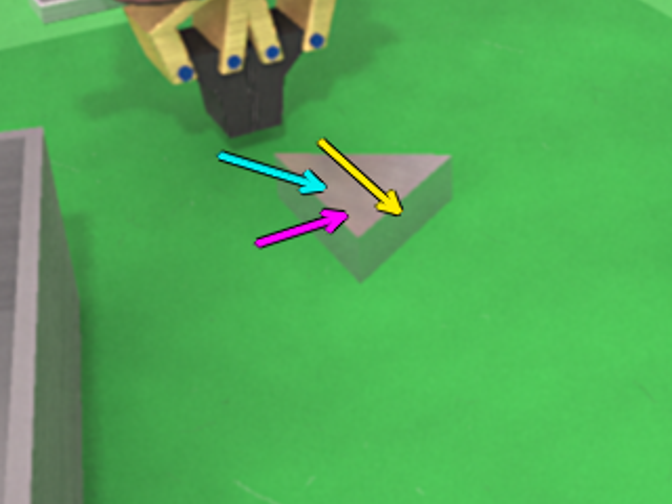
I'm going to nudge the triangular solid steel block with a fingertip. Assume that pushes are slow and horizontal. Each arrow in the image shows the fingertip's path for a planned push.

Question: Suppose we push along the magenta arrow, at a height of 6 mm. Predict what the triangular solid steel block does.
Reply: It slides along with almost no turn.
